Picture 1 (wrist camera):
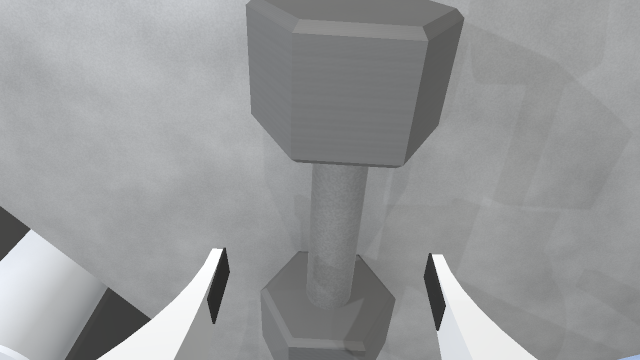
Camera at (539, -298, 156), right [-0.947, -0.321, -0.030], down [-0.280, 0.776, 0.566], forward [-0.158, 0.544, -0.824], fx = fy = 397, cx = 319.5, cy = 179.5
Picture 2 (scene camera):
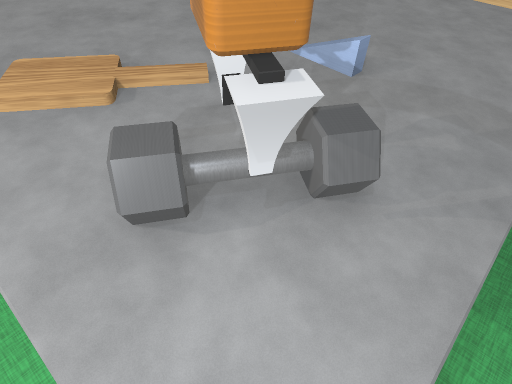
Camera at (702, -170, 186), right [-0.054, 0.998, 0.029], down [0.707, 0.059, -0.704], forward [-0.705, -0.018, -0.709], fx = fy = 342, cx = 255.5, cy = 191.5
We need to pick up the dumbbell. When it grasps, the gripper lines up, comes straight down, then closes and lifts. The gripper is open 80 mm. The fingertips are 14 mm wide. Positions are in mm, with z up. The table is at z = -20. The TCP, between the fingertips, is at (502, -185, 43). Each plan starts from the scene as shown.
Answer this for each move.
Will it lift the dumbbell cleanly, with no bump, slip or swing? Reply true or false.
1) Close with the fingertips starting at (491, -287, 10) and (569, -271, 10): false
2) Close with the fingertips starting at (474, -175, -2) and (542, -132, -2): false
